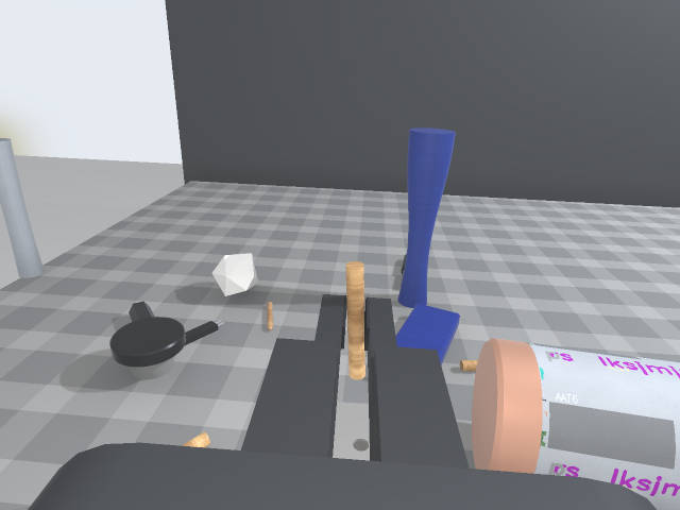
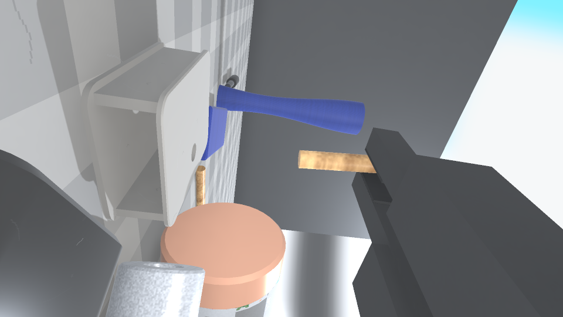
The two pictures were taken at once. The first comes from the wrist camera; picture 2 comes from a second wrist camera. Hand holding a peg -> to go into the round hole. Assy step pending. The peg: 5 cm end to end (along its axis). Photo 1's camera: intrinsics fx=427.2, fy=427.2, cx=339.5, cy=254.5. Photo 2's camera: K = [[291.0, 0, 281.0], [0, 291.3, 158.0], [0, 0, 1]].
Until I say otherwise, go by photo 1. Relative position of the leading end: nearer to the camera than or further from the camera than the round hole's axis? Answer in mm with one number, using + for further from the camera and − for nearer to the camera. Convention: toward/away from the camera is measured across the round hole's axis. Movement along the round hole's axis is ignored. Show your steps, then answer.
Photo 1: leading end at (357, 374), round hole at (360, 444)
Photo 2: leading end at (299, 159), round hole at (193, 152)
Let g be the gap along the axis, d the offset away from photo 1's camera, and s the offset to the right in photo 1
s ≈ -3.7 mm
In photo 1 it looks 26.6 mm out along the axis: 0.69 g + 0.73 d + 0.01 s = 26.6
In photo 2 it looks 38.4 mm out along the axis: 0.98 g + 0.17 d + 0.1 s = 38.4
Solving: g = 39.7 mm, d = -1.1 mm
Answer: -1.1
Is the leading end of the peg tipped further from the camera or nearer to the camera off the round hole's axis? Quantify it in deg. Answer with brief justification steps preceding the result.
If it were straight, the peg would be seen about 52° from end-on
It's seen about 52° from end-on
Its rear end leans 52 - 52 = 0°
Answer: 0°
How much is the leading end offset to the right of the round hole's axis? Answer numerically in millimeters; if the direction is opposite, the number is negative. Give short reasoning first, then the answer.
Leading end at (357, 374), round hole at (360, 444)
Gap along the axis ≈ 39.8 mm
Pushed straight in, it lands at (352, 445)
Its miss has a component of 8.2 px to the left
Scale that way ≈ 2.2 px/mm
Offset = 8.2 / 2.2 = 3.7 mm
Answer: -3.7
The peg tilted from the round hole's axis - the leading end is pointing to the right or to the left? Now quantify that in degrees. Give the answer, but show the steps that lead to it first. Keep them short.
Leading end at (357, 374)
50 mm back along its center line: (354, 265)
If it were straight, that would be at (364, 265)
The difference has a component of 9.4 px to the left
At about 2.68 px/mm, that's 9.4 / 2.68 = 3.5 mm
Its rear end leans asin(3.5 / 50) = 4° that way, so its leading end points to the right
Answer: 4° right
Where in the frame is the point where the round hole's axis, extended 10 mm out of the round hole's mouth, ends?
(362, 428)
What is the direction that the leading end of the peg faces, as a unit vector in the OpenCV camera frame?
[0.03, 0.93, 0.38]
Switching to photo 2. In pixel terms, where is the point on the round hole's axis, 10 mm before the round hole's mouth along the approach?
(220, 155)
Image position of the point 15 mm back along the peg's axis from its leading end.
(337, 161)
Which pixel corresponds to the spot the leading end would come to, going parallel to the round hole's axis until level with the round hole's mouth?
(193, 144)
